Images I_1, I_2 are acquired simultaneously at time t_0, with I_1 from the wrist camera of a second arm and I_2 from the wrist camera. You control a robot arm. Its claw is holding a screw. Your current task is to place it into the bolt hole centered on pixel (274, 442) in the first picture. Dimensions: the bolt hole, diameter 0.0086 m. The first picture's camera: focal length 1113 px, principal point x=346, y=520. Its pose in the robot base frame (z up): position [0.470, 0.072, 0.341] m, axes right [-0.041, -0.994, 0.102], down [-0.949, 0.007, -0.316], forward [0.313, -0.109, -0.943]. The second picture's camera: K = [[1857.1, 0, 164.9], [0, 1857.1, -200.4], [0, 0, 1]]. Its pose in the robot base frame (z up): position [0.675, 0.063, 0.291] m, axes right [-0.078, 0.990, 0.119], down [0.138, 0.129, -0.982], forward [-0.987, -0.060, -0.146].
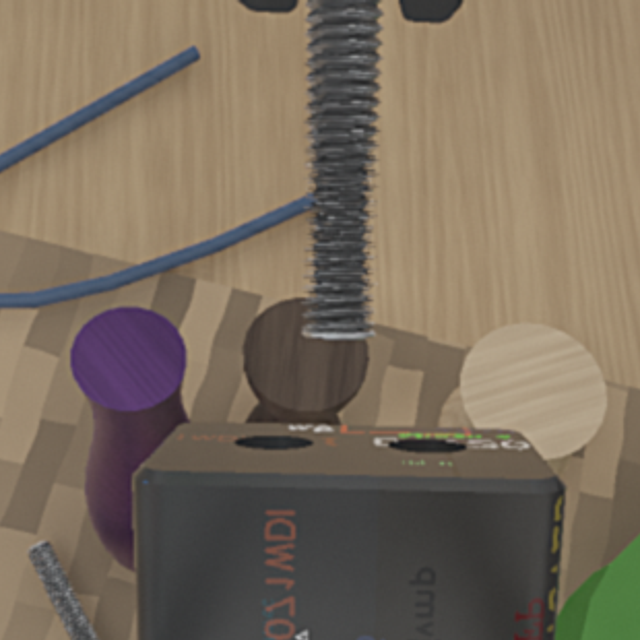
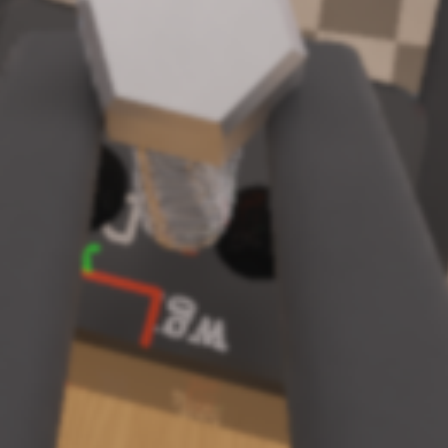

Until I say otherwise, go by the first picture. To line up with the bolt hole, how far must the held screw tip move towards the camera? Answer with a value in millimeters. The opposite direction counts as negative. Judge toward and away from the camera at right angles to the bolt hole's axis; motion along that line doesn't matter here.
1.4
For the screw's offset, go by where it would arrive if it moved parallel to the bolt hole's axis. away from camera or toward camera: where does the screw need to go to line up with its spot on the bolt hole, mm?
toward camera, 1.4 mm
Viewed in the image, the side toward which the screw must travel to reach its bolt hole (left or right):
Left
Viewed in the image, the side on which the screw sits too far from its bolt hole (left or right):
Right
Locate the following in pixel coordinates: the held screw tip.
x=338, y=336
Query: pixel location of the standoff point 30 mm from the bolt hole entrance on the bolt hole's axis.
x=275, y=149
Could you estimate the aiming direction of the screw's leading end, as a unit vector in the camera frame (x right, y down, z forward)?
[-0.02, 0.97, 0.25]
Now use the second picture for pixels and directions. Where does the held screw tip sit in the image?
x=183, y=204
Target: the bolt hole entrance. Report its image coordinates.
x=259, y=232
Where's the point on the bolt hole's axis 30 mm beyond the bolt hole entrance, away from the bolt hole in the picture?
x=277, y=149
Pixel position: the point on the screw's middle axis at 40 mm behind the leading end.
x=188, y=67
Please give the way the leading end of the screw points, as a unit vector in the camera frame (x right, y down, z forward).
[0.00, 0.42, 0.91]
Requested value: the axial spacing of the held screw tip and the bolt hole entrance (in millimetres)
11.3 mm
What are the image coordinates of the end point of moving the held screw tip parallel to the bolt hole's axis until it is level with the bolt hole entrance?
x=182, y=232
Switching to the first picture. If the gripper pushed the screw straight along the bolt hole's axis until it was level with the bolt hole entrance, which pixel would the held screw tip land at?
x=336, y=440
